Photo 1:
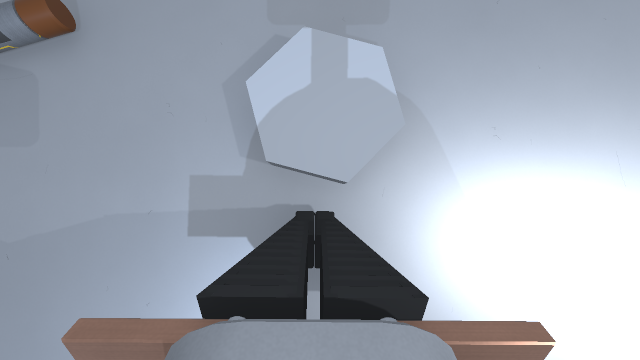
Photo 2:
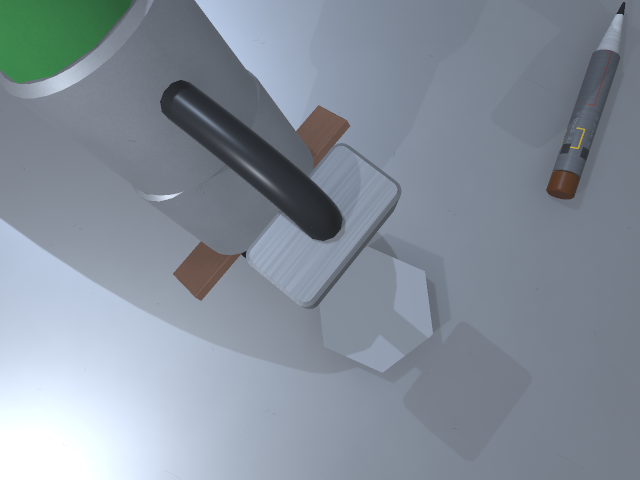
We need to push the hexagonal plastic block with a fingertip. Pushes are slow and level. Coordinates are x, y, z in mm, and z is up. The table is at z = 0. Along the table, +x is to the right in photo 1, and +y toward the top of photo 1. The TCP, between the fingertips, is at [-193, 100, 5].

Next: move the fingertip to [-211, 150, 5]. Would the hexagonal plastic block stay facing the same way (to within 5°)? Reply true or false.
false
